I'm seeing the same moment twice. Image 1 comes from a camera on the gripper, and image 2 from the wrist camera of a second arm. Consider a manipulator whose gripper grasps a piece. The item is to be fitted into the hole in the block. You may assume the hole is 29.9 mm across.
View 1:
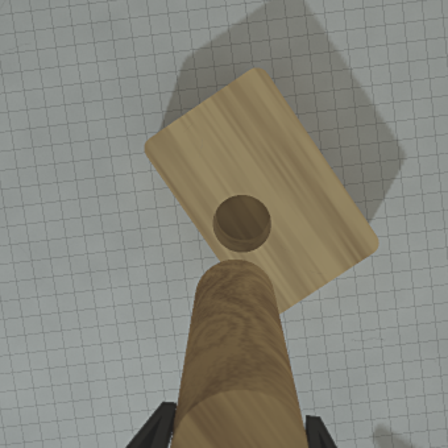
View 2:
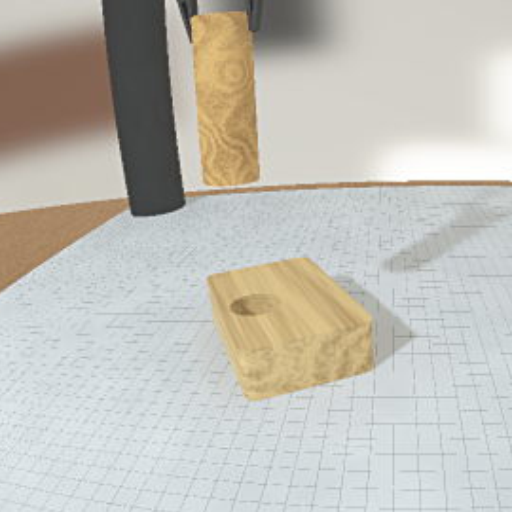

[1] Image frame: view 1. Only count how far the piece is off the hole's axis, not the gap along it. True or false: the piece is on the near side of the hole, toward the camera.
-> False
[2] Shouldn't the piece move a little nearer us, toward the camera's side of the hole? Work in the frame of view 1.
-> Yes
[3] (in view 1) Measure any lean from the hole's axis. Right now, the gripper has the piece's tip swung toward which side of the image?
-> Left
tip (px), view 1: (234, 298)
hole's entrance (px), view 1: (242, 223)
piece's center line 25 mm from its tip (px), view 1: (235, 328)
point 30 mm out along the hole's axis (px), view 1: (240, 240)
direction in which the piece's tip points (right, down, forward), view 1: [-0.05, -0.08, 1.00]
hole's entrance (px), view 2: (255, 304)
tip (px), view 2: (231, 179)
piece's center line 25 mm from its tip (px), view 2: (228, 132)
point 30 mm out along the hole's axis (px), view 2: (248, 255)
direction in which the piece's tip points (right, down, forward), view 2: [0.04, 0.89, 0.45]
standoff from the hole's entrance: 75 mm
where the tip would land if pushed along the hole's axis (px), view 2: (248, 310)
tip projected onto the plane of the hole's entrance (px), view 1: (240, 240)
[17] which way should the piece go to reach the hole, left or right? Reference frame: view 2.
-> right
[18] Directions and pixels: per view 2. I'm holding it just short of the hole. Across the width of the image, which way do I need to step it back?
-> To the right.
